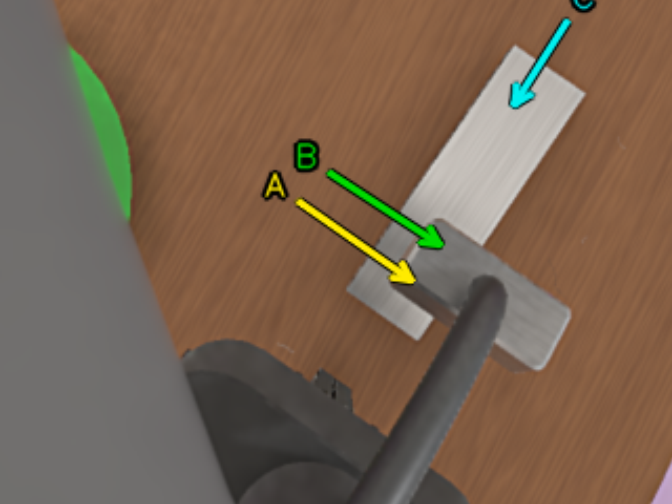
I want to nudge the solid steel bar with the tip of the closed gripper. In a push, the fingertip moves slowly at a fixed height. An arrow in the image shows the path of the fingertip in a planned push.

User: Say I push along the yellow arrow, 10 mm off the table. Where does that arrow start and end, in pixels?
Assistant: From (299, 202) to (411, 280)

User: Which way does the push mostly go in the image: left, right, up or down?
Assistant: right

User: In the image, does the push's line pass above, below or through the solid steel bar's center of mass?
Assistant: Below it

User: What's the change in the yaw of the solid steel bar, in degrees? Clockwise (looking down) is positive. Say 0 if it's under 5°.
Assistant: -22
